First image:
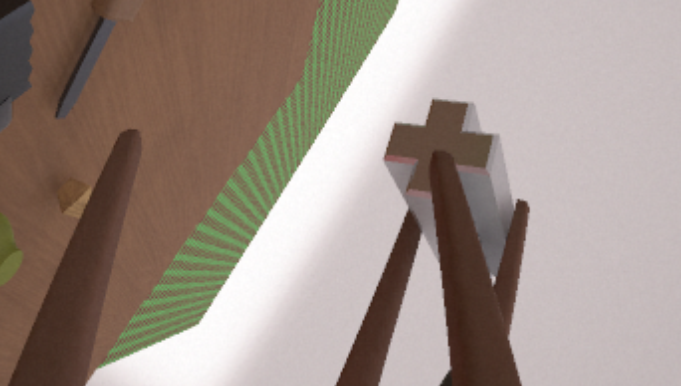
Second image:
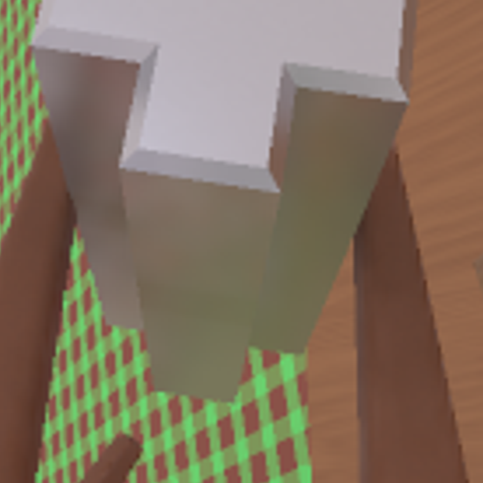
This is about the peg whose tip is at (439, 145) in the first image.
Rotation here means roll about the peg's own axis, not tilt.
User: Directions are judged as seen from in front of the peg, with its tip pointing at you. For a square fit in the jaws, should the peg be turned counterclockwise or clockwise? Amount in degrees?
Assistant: clockwise, 5.2°
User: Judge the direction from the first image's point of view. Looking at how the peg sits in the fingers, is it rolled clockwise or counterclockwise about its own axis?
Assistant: counterclockwise
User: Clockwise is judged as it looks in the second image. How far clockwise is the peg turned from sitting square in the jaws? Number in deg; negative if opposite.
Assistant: 5.2
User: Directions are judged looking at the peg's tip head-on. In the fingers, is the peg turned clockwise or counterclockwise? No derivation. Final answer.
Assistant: counterclockwise
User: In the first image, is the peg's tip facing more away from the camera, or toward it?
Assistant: toward
